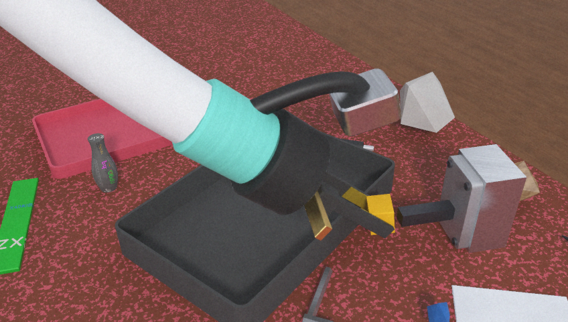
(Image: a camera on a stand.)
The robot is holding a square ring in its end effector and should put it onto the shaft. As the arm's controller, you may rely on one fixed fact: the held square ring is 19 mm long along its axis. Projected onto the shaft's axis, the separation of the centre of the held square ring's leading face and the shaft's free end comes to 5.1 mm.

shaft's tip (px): (399, 217)
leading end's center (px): (392, 213)
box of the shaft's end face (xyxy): [396, 207, 403, 227]
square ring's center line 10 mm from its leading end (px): (379, 214)
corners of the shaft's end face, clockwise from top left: (397, 207), (403, 216), (401, 227), (396, 217)
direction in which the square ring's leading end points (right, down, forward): [0.99, -0.11, -0.10]
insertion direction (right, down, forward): [0.98, -0.13, 0.14]
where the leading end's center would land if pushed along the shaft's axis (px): (398, 212)
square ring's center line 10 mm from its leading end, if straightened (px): (380, 214)
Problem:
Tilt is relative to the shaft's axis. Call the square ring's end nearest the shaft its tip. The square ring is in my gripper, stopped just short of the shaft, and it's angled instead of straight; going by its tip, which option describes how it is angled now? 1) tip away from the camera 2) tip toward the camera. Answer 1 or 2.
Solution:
2
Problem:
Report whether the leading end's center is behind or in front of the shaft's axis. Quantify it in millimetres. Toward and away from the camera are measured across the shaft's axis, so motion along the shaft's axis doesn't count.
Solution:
Can't tell exactly from this view: probably between 4.0 mm in front and 6.0 mm behind. I'd look again from closer, or from another side.
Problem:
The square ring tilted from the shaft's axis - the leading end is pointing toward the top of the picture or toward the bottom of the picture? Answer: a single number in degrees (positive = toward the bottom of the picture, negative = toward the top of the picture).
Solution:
3
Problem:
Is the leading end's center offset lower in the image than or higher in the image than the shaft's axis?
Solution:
higher
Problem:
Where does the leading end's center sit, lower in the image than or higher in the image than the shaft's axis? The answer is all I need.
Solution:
higher
